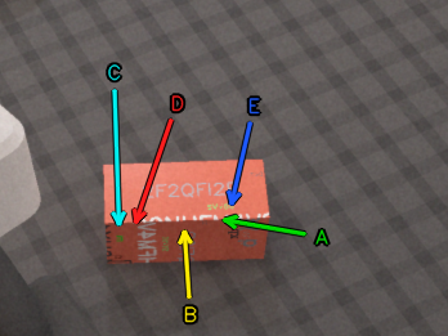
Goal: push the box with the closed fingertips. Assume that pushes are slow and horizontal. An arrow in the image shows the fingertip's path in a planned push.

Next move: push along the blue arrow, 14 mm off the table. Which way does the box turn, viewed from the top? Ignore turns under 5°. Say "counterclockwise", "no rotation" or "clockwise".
clockwise
